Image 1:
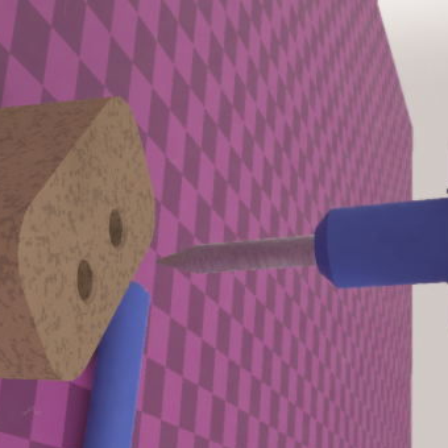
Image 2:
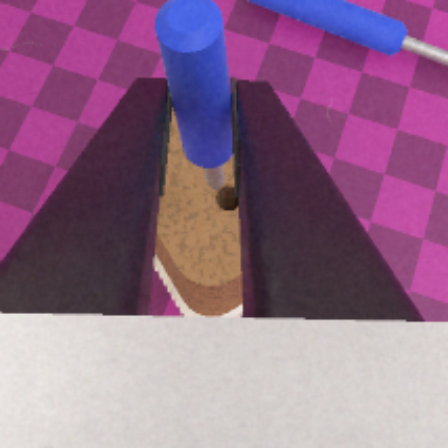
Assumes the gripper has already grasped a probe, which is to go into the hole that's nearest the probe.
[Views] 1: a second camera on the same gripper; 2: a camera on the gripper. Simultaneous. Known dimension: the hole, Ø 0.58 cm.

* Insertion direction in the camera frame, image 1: [-0.91, 0.03, 0.41]
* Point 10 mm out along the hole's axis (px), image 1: [153, 279]
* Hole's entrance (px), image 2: [228, 197]
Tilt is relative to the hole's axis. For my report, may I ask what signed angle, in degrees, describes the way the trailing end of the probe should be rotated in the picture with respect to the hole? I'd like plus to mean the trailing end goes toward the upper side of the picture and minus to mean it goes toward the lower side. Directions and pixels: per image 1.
-3°
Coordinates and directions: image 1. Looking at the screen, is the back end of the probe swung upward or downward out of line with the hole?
upward
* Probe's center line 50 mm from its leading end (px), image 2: [197, 76]
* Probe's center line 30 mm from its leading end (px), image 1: [387, 244]
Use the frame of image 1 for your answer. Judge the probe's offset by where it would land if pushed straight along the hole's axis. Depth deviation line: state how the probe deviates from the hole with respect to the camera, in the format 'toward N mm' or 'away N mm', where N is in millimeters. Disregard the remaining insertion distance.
toward 3.0 mm
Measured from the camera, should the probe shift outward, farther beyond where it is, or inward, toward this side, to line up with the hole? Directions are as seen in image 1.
Outward
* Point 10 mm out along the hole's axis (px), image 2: [229, 180]
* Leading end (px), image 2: [217, 190]
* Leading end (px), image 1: [157, 262]
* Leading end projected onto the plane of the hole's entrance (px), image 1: [78, 263]
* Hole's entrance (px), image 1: [88, 279]
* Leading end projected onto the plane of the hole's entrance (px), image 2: [217, 209]
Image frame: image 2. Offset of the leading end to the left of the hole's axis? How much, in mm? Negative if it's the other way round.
2.5
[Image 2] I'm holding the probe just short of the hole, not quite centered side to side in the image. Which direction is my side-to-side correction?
Rightward.
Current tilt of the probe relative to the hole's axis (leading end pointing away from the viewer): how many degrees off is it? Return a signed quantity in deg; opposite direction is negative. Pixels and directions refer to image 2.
0
